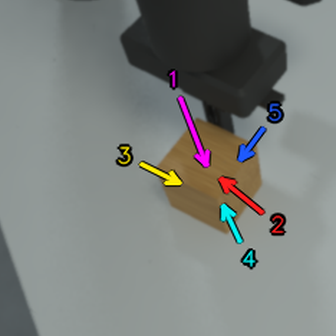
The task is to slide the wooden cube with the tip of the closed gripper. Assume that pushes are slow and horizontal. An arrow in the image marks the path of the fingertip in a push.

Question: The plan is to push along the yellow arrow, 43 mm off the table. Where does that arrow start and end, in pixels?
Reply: From [141, 164] to [179, 182]

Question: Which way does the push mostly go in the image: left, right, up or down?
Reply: right

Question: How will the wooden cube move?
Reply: It slides, and turns counterclockwise by about 25° (seen from above).
